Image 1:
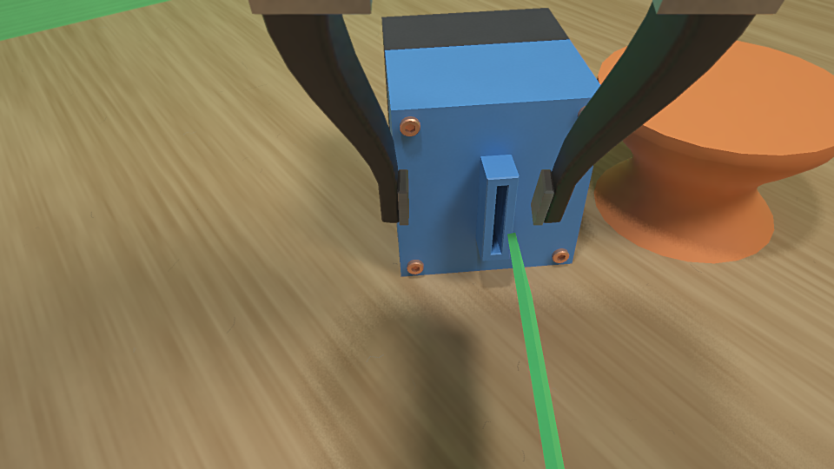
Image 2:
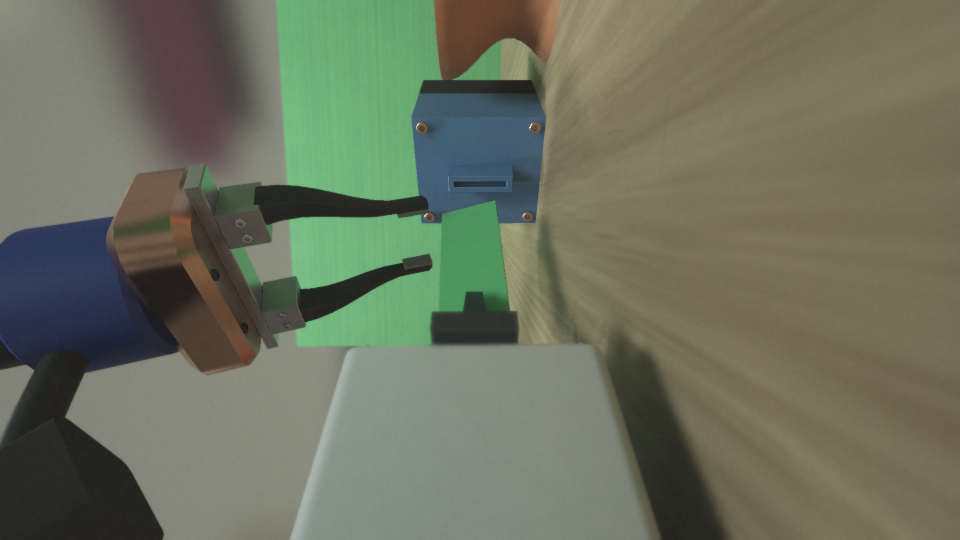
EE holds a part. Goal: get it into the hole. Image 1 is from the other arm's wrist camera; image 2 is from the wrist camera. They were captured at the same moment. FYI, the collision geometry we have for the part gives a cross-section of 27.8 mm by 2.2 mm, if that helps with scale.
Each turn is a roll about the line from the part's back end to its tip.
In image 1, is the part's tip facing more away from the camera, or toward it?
Away

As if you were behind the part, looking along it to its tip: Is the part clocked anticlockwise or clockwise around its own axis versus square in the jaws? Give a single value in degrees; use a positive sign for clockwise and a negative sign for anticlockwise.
-15.9

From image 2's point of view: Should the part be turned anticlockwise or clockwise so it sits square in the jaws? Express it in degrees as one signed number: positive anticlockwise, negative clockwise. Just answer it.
-15.9
